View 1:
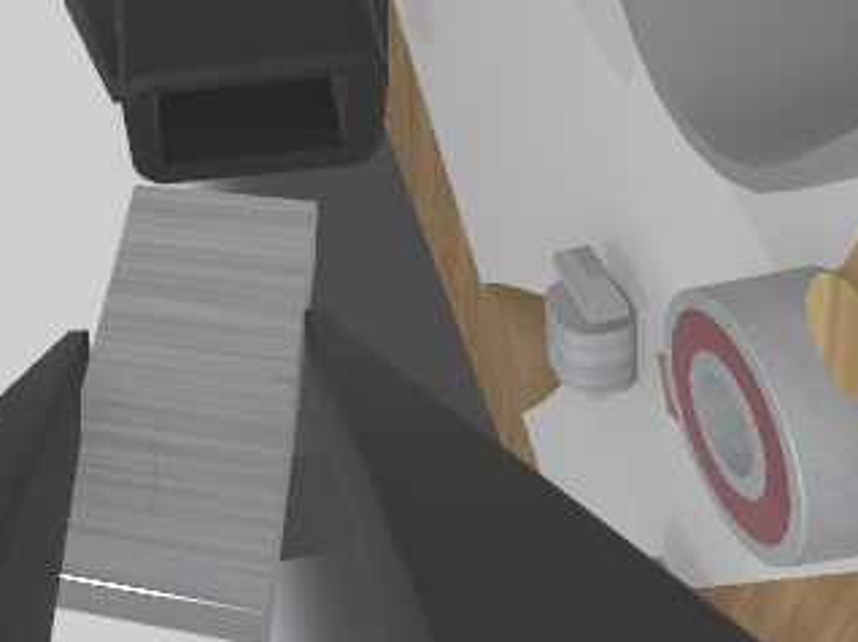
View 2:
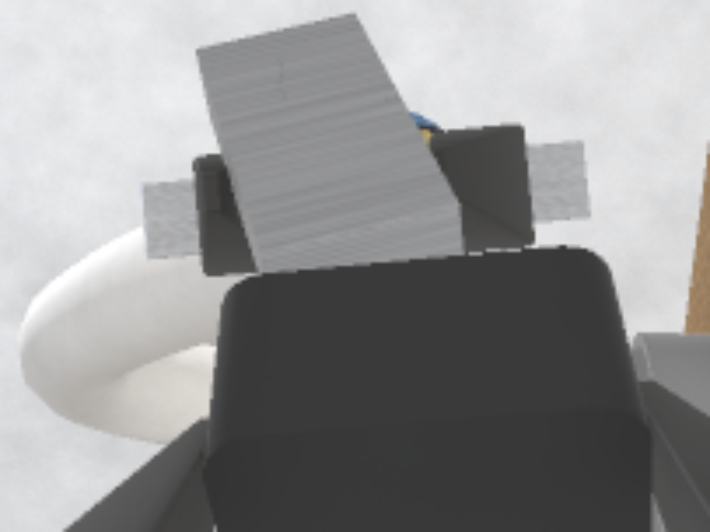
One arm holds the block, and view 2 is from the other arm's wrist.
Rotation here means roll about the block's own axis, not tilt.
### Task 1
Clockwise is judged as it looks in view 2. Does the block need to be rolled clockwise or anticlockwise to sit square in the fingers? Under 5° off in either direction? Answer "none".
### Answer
none
